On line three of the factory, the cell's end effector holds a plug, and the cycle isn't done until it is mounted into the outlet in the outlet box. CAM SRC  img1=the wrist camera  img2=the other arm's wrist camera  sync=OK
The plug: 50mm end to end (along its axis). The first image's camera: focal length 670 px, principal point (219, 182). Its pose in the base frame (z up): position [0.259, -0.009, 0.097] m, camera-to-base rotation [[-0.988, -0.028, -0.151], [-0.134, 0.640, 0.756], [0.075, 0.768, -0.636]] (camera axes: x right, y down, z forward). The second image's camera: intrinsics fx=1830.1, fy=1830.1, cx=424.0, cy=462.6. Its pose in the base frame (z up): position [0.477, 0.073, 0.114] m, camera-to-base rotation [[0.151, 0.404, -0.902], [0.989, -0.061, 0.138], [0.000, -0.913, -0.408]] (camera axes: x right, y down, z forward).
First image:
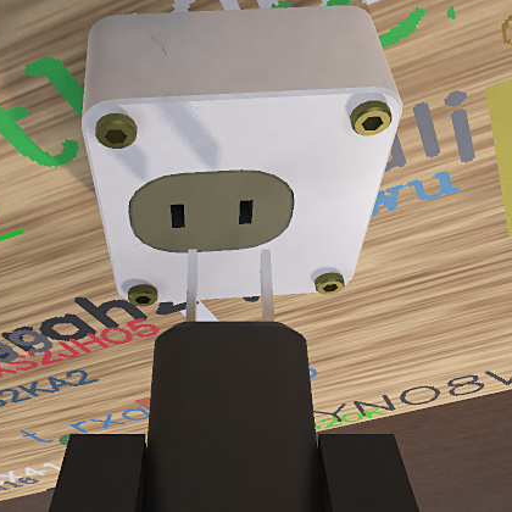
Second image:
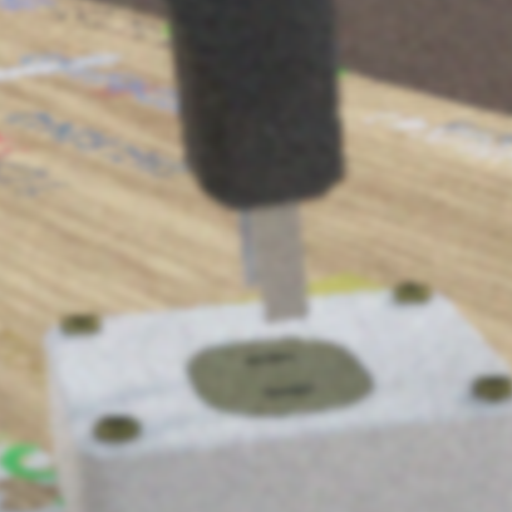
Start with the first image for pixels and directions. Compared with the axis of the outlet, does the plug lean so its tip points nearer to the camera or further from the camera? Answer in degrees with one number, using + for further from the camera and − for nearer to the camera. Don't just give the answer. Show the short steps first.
Tip at (229, 258)
30 mm back along its center line: (231, 422)
If it were straight, that would be at (246, 427)
The difference has a component of 5.2 px nearer to the camera
At about 2.41 px/mm, that's 5.2 / 2.41 = 2.2 mm
Its back end leans asin(2.2 / 30) = 4° that way, so its tip points further from the camera
=> 4

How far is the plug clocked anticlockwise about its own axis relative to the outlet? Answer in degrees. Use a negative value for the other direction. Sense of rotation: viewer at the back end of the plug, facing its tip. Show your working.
Across its tip, its midline runs from (189, 258) to (268, 258)
Matched to the outlet, that would run from (189, 258) to (268, 258)
So it's rolled about 0°
=> 0

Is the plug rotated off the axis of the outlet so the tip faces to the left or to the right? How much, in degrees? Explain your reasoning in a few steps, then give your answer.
Tip at (229, 258)
30 mm back along its center line: (231, 422)
If it were straight, that would be at (246, 427)
The difference has a component of 14.4 px to the left
At about 6.75 px/mm, that's 14.4 / 6.75 = 2.1 mm
Its back end leans asin(2.1 / 30) = 4° that way, so its tip points to the right
=> 4 deg right
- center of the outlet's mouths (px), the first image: (211, 214)
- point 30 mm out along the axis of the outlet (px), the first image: (224, 366)
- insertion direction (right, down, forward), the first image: [-0.08, -0.77, 0.64]
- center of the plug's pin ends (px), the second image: (276, 302)
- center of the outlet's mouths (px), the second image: (278, 374)
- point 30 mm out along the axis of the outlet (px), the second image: (271, 161)
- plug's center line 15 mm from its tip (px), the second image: (266, 199)
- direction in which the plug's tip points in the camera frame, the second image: [0.04, 0.87, 0.49]
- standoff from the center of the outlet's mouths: 9.7 mm
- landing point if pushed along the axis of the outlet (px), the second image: (278, 368)
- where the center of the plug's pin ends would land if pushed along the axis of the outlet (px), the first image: (224, 215)
